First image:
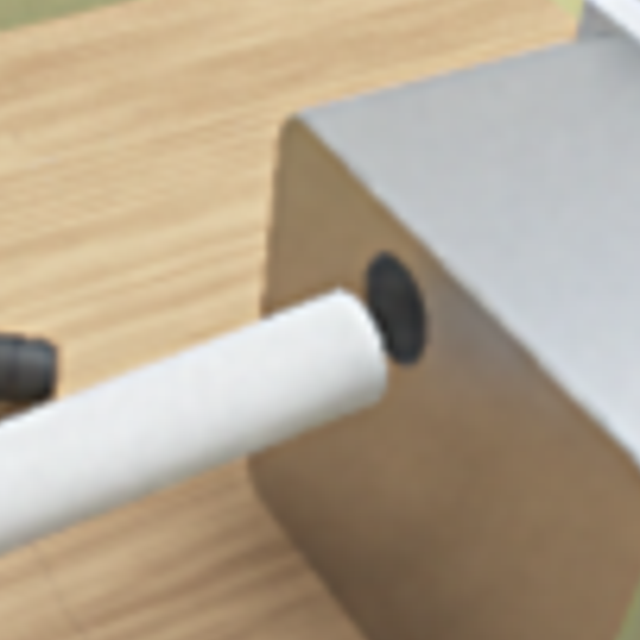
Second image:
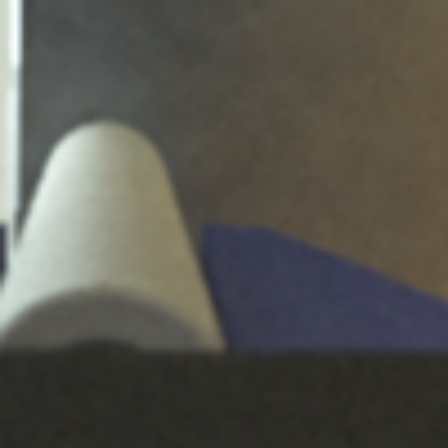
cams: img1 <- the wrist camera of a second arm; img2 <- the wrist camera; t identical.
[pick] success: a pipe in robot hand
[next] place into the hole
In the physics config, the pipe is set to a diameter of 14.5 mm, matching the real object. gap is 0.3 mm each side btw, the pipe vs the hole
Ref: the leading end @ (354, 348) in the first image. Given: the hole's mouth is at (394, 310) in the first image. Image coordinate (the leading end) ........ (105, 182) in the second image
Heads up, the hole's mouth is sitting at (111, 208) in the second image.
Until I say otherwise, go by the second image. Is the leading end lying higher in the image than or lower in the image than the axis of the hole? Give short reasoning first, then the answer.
Leading end at (105, 182), hole at (111, 208)
Gap along the axis ≈ 8.7 mm
Pushed straight in, it lands at (112, 174)
Its miss has a component of 34.1 px toward the top of the picture
Scale that way ≈ 7.73 px/mm
Offset = 34.1 / 7.73 = 4.4 mm
Answer: higher
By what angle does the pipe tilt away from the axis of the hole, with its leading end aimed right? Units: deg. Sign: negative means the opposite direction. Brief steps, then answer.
Leading end at (105, 182)
50 mm back along its center line: (104, 245)
If it were straight, that would be at (54, 249)
The difference has a component of 49.8 px right
At about 11.03 px/mm, that's 49.8 / 11.03 = 4.5 mm
Its tail end leans asin(4.5 / 50) = 5° that way, so its leading end points left
Answer: -5
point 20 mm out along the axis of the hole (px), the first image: (260, 351)
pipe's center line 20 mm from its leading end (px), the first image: (215, 404)
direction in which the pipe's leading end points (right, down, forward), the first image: [0.88, -0.40, 0.24]
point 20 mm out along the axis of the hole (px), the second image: (96, 232)
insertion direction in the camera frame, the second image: [0.07, 0.05, 1.00]
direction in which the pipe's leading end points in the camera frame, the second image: [-0.02, 0.06, 1.00]
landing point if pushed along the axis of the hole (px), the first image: (413, 330)
